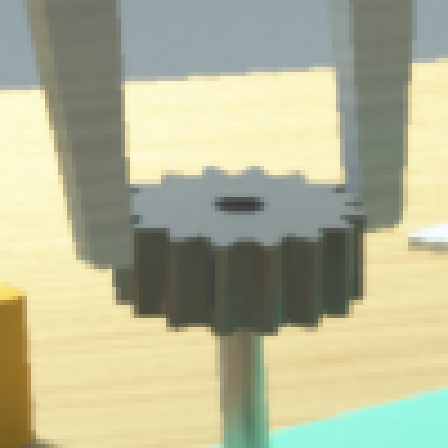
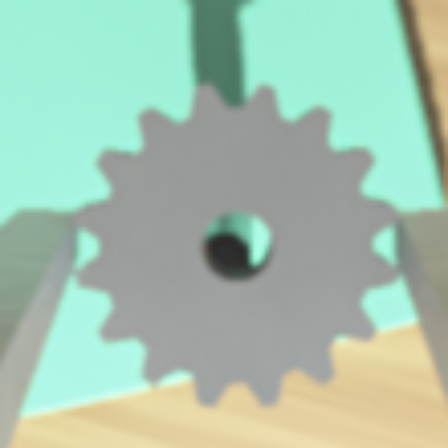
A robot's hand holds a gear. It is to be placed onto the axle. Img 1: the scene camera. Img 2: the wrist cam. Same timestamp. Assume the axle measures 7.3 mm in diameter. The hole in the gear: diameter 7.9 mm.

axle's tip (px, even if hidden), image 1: (238, 309)
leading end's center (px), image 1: (238, 292)
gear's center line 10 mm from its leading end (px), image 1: (239, 229)
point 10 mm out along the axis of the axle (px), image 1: (234, 244)
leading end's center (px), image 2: (236, 238)
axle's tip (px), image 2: (224, 258)
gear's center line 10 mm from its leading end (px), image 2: (236, 244)
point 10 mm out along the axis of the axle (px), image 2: (224, 280)
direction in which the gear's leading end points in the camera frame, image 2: [0.00, 0.07, 1.00]
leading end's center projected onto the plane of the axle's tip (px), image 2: (236, 231)
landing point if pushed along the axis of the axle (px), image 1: (239, 314)
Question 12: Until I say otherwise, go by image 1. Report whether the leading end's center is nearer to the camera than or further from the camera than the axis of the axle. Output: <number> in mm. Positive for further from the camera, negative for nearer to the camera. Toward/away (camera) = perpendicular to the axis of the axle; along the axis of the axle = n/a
-3.9
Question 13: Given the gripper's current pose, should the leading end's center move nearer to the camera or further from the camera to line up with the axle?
further
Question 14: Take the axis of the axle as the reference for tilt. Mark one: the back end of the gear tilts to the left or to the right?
right
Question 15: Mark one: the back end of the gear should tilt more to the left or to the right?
left
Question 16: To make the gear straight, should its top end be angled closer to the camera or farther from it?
It should be angled farther from the camera.
